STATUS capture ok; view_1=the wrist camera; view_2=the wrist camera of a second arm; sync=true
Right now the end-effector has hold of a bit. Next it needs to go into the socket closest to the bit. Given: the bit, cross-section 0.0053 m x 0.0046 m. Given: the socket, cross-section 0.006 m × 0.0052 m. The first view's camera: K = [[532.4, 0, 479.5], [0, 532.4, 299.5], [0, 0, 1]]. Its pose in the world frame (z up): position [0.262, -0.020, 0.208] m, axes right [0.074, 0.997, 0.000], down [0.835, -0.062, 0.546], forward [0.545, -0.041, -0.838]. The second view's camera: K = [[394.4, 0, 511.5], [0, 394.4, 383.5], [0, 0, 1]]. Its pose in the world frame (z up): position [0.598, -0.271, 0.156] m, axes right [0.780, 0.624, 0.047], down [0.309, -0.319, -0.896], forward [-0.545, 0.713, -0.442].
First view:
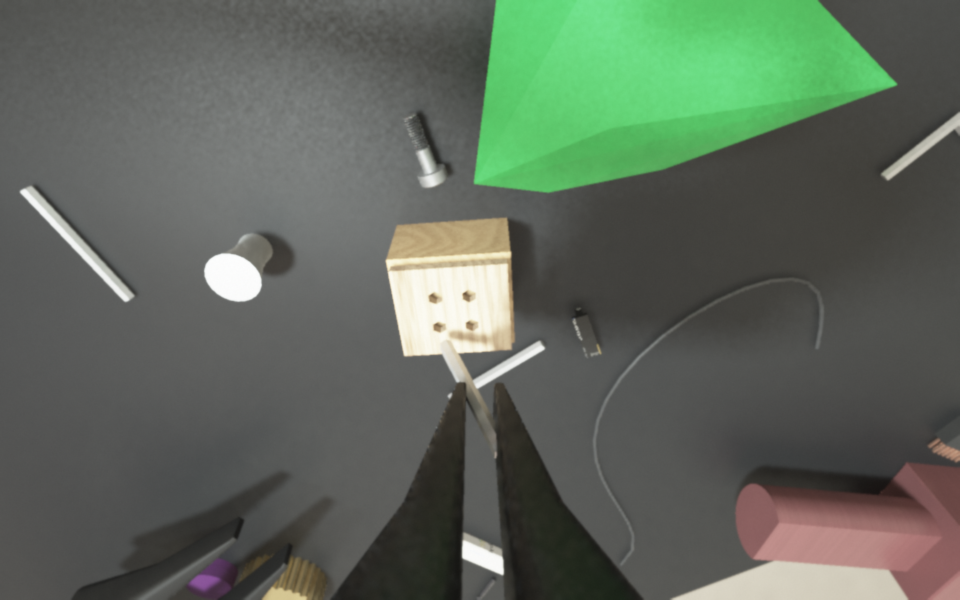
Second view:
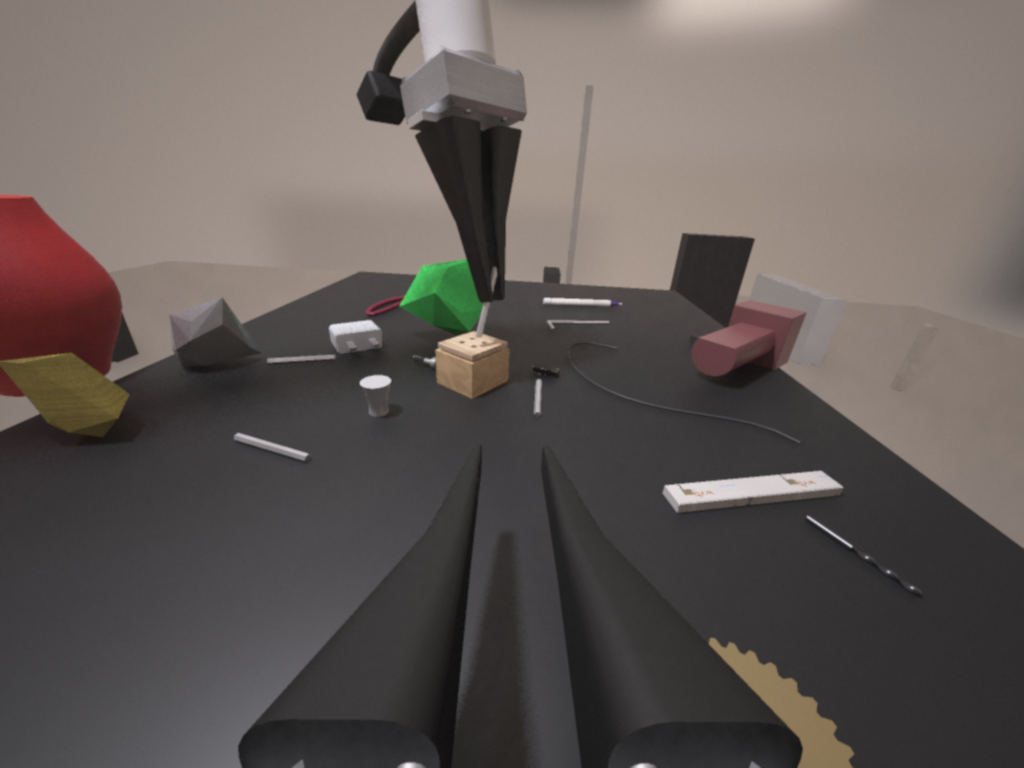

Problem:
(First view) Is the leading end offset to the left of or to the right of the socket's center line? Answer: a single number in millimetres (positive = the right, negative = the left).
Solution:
+2.8
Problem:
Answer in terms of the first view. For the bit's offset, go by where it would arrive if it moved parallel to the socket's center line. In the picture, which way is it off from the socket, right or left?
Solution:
right
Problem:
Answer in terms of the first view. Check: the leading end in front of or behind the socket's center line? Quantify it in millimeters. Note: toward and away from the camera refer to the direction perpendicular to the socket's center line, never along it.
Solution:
2.0 mm behind
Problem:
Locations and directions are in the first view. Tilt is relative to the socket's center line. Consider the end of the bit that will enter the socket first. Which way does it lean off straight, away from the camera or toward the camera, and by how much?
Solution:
Away from the camera, 4°
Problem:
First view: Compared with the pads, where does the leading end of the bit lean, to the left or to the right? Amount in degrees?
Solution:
20° left
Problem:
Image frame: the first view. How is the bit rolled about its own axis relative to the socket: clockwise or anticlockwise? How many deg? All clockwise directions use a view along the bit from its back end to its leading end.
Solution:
6° clockwise
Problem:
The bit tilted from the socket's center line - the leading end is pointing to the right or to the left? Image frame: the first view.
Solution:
Left
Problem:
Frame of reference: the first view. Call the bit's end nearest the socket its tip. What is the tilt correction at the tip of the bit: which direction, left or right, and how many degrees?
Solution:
Right, 20°
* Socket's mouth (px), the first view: [439, 327]
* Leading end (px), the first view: [445, 344]
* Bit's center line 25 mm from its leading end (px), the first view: [466, 384]
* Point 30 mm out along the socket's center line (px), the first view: [434, 378]
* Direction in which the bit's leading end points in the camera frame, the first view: [-0.35, -0.50, 0.80]
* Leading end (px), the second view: [478, 337]
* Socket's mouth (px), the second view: [474, 346]
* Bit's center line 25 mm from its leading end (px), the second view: [485, 307]
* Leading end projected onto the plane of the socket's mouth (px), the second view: [478, 346]
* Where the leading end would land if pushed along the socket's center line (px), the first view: [446, 332]
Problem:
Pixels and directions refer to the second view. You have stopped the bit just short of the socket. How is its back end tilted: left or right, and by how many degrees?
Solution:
Right, 14°
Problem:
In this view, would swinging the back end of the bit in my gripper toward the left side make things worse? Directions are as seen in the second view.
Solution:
No
